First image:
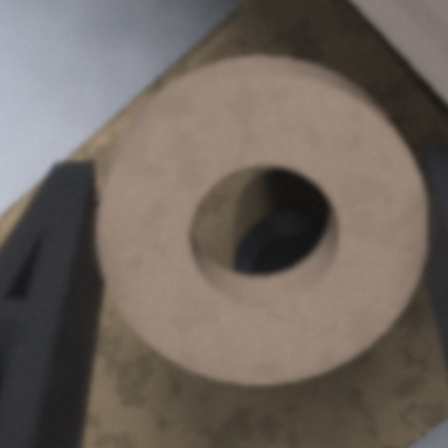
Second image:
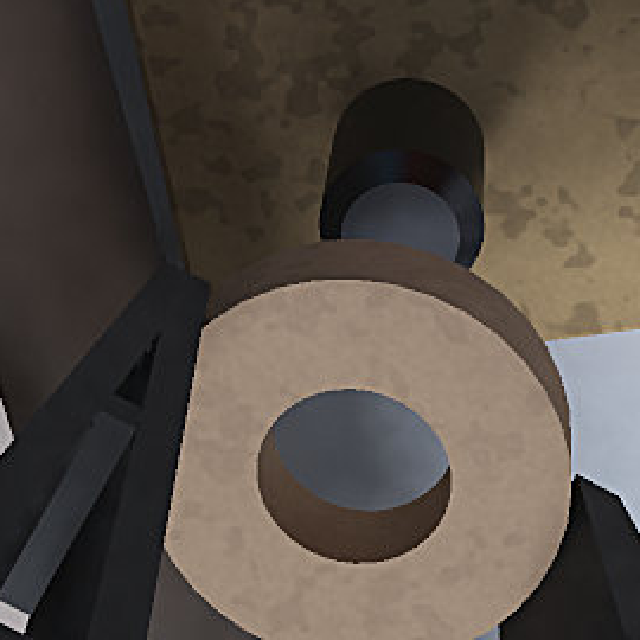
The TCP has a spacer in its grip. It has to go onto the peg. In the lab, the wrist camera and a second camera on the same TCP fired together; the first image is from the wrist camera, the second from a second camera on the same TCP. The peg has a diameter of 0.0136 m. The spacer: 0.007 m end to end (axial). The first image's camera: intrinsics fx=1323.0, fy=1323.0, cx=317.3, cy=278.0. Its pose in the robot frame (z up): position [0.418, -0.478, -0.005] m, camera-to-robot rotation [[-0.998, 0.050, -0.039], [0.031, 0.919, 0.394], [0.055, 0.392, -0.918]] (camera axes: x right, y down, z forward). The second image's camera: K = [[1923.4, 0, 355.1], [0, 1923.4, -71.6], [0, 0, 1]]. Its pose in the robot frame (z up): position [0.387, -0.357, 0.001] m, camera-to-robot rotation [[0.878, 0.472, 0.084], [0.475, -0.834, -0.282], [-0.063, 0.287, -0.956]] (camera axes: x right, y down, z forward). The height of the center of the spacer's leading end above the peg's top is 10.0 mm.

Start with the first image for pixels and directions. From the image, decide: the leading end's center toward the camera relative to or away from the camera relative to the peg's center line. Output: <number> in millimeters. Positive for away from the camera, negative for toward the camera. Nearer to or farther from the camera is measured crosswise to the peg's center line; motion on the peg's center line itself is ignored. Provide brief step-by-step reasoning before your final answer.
The first image: leading end at x=260, y=211, peg at x=293, y=273
The second image: leading end at x=363, y=427, peg at x=400, y=236
Let g be the gap along the axis, d the offset away from the first image's camera, and s the offset to the right in the first image
s ≈ -3.1 mm
In the first image it looks -6.6 mm out along the axis: 0.39 g + 0.92 d + 0.02 s = -6.6
In the second image it looks 14.9 mm out along the axis: 0.44 g - 0.83 d - 0.34 s = 14.9
Solving: g = 10.0 mm, d = -11.4 mm
=> -11.4
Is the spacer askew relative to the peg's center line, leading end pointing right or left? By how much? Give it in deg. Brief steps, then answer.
Leading end at x=260, y=211
10 mm back along its center line: x=266, y=247
If it were straight, that would be at x=261, y=247
The difference has a component of 5.3 px right
At about 10.57 px/mm, that's 5.3 / 10.57 = 0.5 mm
Its tail end leans asin(0.5 / 10) = 3° that way, so its leading end points left
=> 3° left
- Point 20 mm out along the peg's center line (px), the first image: x=301, y=352
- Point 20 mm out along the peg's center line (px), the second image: x=389, y=360
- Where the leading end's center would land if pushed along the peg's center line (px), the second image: x=370, y=362
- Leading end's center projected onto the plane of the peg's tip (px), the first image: x=258, y=179
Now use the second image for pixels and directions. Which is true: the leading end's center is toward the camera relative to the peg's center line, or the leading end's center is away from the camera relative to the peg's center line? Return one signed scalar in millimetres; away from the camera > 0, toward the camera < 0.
11.7
